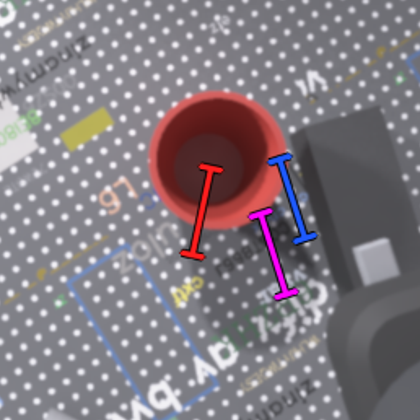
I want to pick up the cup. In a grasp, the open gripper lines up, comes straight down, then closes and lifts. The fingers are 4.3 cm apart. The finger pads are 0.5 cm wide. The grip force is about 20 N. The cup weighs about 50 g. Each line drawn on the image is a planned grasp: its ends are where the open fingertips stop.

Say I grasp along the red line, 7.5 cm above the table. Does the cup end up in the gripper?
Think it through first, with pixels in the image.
Open fingertips: (192, 254) and (211, 168)
Way in: clear.
The fingers overlap it by 0.9 cm from their tips.
Width at the pads: 0.3 cm
Once gripped, the pads press on it head-on.
Weight: about 50 g
Center of mass: (212, 164), 3.1 cm horizontally from the middle of where it's gripped
The pads can hold that.
Answer: Yes.
